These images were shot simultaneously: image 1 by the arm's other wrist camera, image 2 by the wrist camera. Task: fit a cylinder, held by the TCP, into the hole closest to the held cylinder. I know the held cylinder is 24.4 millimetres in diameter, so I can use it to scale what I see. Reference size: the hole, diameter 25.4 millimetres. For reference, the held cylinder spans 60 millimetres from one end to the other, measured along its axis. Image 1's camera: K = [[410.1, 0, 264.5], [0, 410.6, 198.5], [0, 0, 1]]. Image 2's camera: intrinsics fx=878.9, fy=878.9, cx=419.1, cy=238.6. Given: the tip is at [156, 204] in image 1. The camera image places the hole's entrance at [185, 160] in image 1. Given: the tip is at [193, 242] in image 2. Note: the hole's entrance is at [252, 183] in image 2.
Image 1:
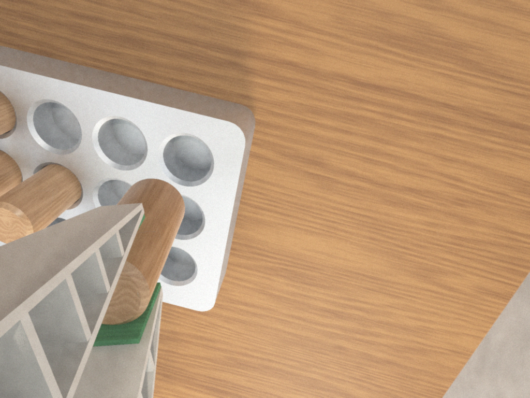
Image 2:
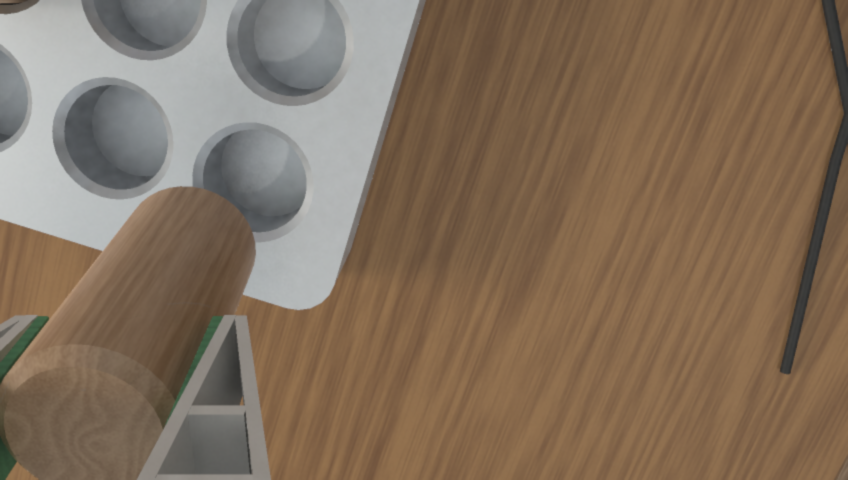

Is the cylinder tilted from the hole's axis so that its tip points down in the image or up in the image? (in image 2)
Up

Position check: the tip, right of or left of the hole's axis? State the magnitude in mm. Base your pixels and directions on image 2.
Left, 1 mm

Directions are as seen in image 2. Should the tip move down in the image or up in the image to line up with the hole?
Up

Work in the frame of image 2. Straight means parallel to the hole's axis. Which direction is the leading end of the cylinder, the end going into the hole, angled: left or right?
left

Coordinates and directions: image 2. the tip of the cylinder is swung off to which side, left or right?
left
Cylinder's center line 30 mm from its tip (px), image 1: [134, 241]
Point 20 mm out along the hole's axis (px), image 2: [230, 202]
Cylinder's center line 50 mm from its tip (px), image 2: [108, 391]
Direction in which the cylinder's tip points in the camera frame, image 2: [0.00, -0.41, 0.91]
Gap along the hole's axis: 45 mm
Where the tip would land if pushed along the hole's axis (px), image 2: [251, 190]
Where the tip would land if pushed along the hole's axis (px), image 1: [189, 161]
